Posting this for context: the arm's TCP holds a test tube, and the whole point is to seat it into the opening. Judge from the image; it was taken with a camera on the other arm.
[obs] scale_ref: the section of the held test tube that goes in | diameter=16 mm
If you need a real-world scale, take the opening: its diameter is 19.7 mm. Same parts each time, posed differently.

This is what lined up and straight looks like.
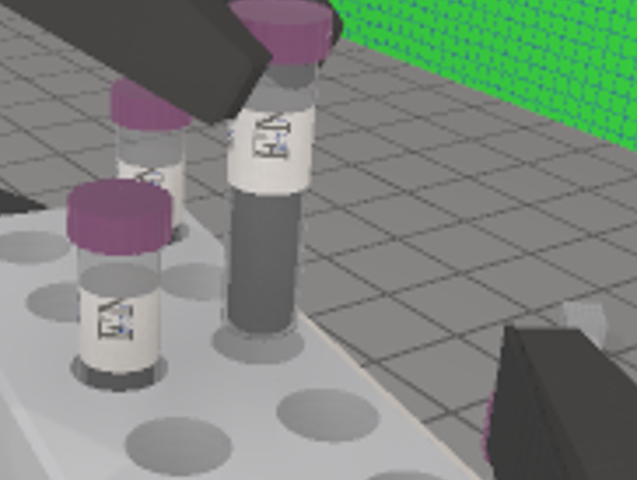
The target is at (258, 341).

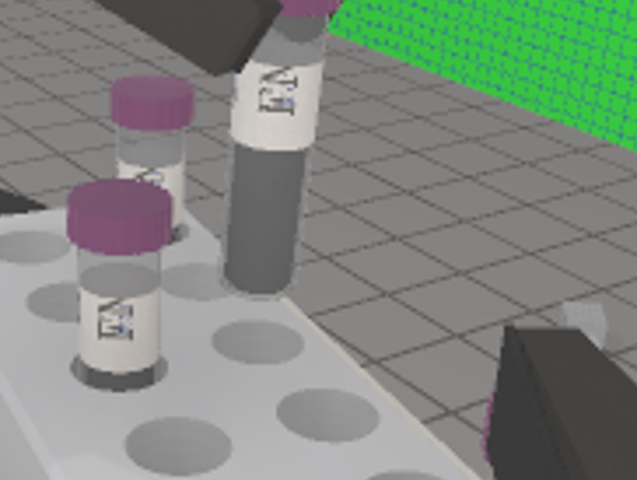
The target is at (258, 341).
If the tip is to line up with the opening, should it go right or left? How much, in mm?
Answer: 1.0 mm right

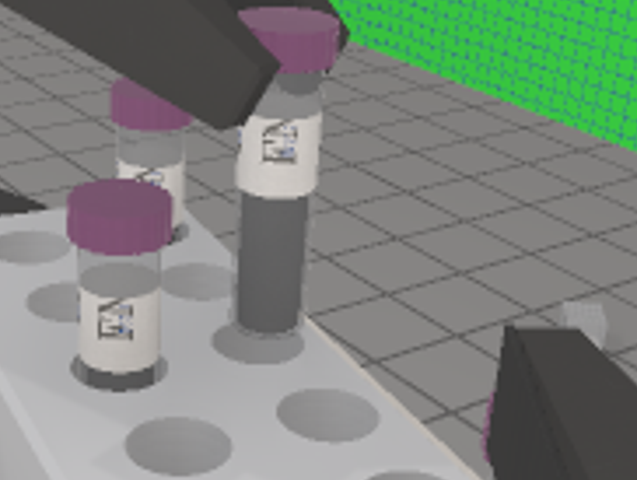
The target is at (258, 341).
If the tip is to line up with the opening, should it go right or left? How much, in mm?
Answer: 1.6 mm left

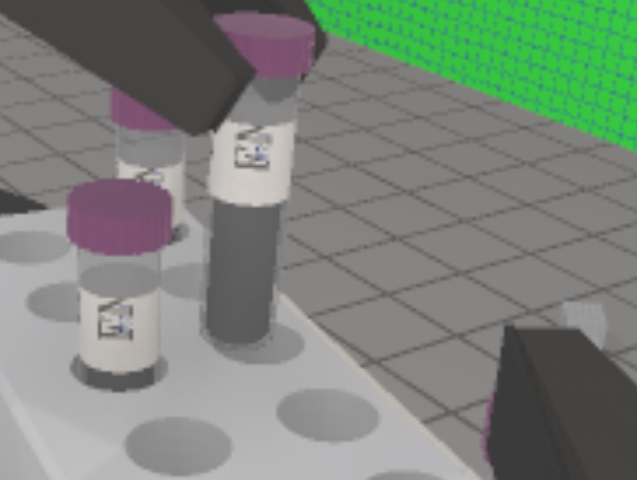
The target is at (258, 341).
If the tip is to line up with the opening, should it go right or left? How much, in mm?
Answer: 4.6 mm right

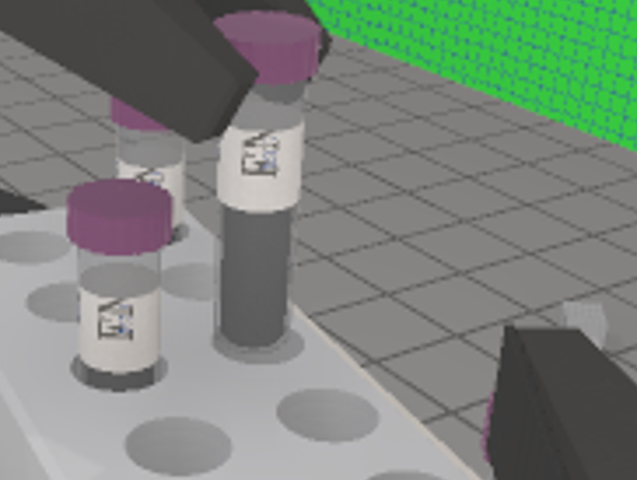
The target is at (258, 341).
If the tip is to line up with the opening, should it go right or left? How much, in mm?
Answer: 1.3 mm right

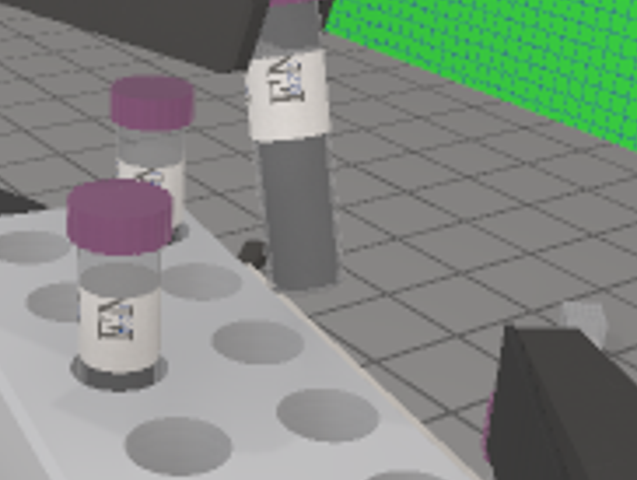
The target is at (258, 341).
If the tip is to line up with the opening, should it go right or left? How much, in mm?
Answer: 9.4 mm left
